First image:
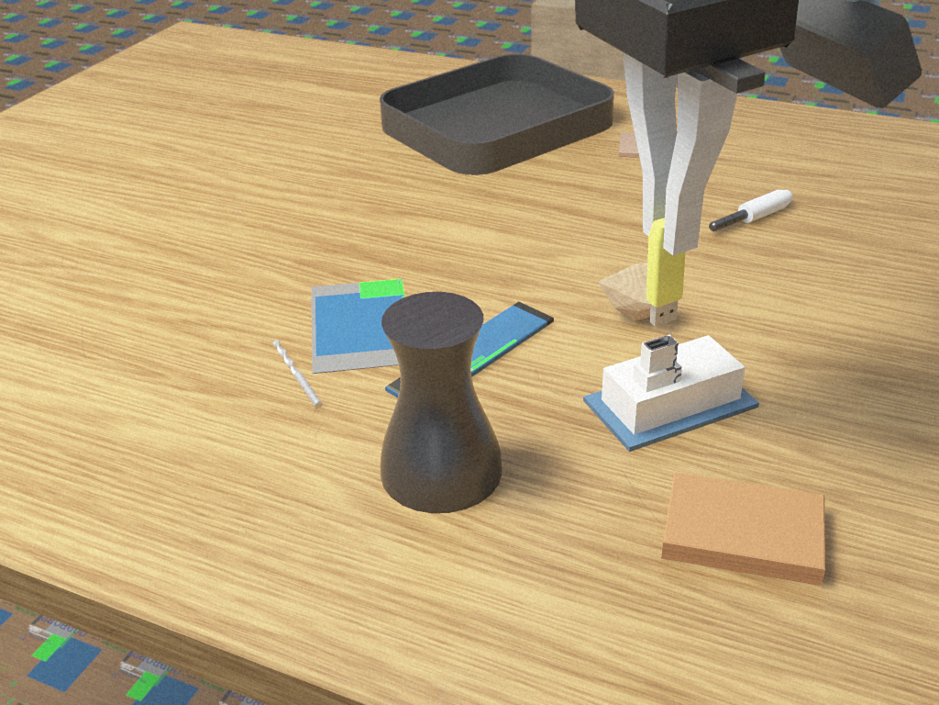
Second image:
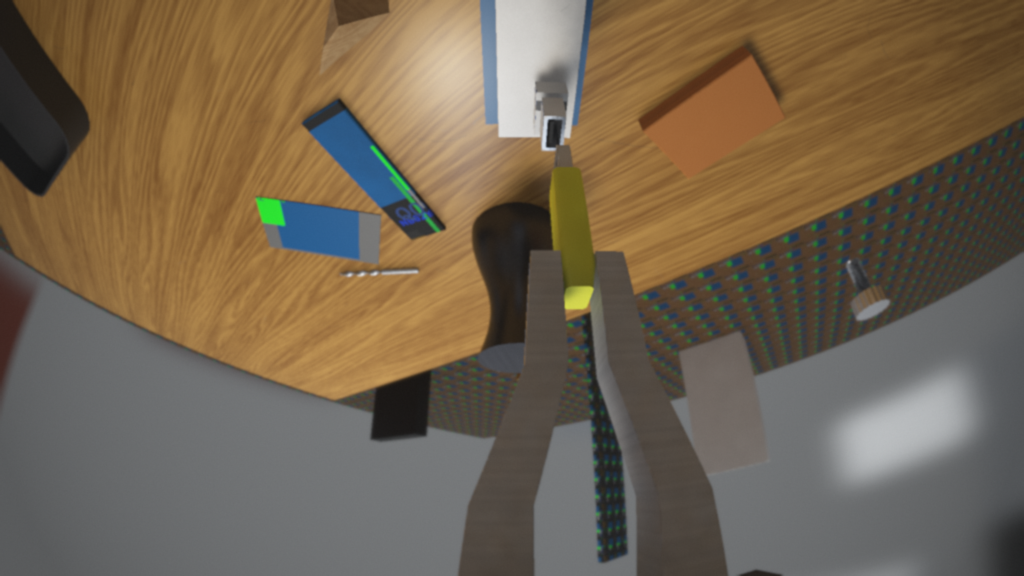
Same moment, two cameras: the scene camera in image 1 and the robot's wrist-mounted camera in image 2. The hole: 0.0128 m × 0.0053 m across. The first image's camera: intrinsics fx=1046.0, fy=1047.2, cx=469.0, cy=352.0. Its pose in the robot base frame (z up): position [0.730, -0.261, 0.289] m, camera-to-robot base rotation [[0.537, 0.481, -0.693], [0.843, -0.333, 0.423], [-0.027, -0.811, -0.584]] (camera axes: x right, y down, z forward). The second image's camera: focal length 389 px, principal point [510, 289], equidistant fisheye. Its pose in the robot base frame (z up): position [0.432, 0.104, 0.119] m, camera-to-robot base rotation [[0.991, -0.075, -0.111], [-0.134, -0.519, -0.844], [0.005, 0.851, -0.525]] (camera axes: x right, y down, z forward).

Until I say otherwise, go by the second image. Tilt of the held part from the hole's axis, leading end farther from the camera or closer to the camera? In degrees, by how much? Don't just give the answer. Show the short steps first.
If it were straight, the held part would be seen about 40° from end-on
It's seen about 42° from end-on
Its back end leans 42 - 40 = 2° farther from the camera, so its leading end points closer to the camera
=> Closer, 2°
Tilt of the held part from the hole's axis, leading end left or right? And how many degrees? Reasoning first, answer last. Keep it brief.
Leading end at [561, 158]
50 mm back along its center line: [576, 291]
If it were straight, that would be at [578, 287]
The difference has a component of 2.8 px left
At about 3.96 px/mm, that's 2.8 / 3.96 = 0.7 mm
Its back end leans asin(0.7 / 50) = 1° that way, so its leading end points right
=> Right, 1°
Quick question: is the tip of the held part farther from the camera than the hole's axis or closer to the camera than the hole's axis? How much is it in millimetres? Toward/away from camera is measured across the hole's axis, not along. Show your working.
The second image: leading end at [561, 158], hole at [553, 133]
The first image: leading end at [663, 320], hole at [660, 342]
Let g be the gap along the axis, d the offset away from the second image's camera, and s the offset to the right in the second image
s ≈ 1.3 mm
In the second image it looks 8.4 mm out along the axis: 0.59 g + 0.81 d - 0.01 s = 8.4
In the first image it looks 10.3 mm out along the axis: 0.82 g - 0.42 d - 0.38 s = 10.3
Solving: g = 13.5 mm, d = 0.6 mm
=> Farther, 0.6 mm
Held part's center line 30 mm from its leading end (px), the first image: [666, 264]
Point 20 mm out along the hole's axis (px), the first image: [663, 307]
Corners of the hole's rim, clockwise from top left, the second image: [547, 118], [562, 119], [559, 148], [545, 147]
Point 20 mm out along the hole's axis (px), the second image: [559, 170]
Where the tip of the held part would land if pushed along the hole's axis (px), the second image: [557, 134]
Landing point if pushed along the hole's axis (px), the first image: [661, 344]
